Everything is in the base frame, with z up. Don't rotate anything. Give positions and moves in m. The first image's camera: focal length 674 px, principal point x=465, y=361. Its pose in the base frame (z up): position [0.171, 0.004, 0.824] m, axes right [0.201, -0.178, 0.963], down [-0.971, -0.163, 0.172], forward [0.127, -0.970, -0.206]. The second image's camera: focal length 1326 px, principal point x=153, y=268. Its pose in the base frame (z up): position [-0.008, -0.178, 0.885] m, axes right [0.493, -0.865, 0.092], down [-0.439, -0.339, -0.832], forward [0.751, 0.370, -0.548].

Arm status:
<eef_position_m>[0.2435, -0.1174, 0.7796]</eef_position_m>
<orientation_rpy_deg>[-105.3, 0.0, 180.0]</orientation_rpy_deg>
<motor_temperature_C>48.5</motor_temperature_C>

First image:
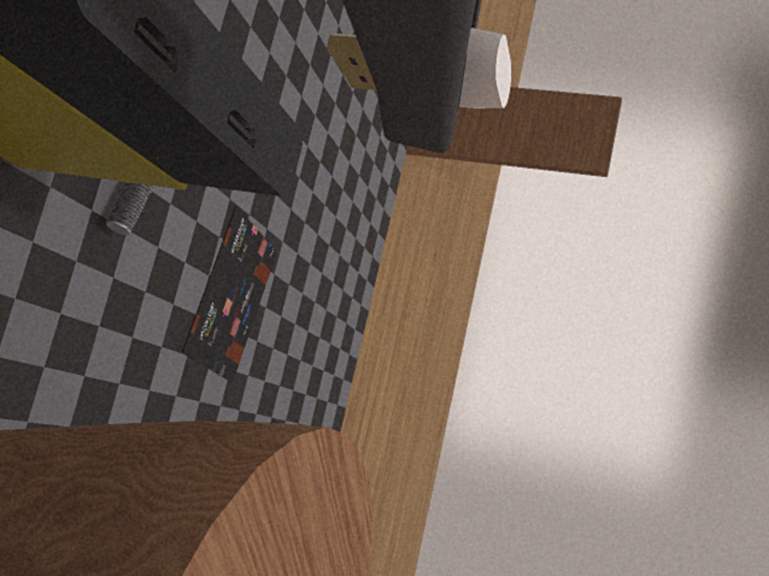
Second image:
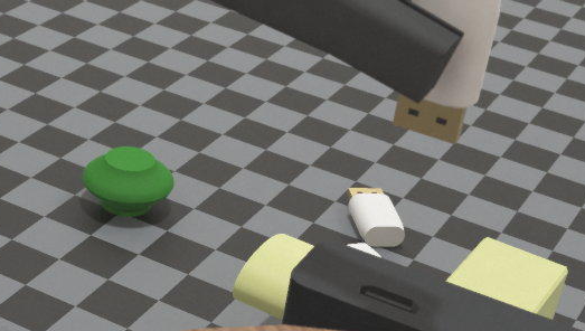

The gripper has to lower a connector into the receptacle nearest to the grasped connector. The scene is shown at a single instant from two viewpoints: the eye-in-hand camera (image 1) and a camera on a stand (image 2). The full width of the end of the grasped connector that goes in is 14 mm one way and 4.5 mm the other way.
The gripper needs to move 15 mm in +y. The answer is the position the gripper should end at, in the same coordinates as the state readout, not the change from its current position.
[0.2435, -0.1024, 0.7796]
